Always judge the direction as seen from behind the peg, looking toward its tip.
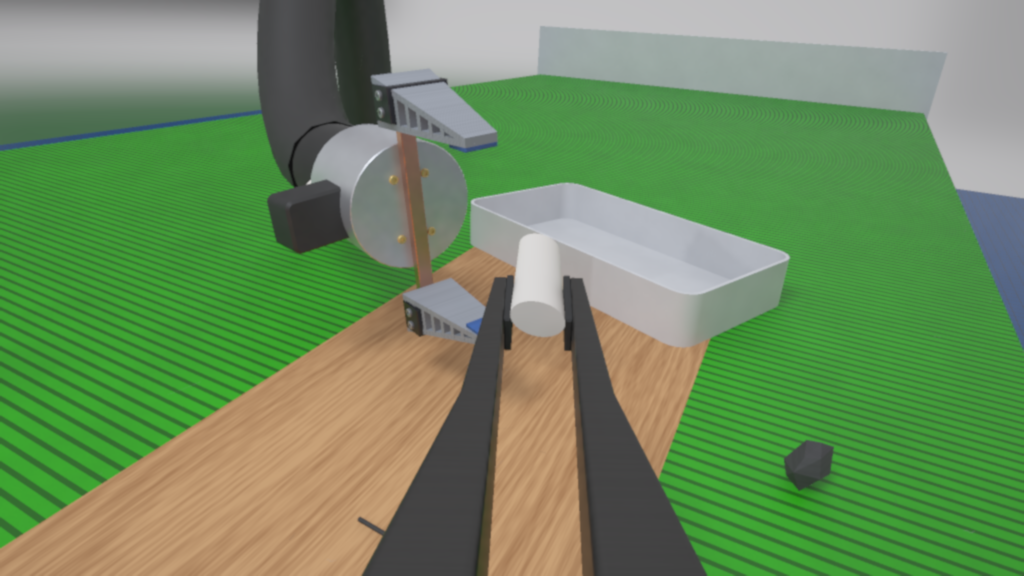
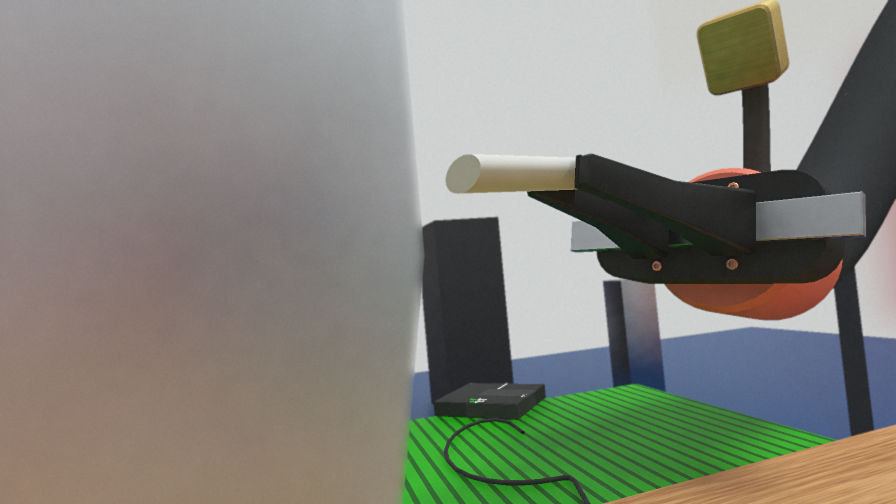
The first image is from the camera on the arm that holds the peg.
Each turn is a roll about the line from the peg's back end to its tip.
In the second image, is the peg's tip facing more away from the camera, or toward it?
Toward

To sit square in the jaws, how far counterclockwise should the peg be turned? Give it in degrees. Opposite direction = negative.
16

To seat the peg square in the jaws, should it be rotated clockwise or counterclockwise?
Counterclockwise
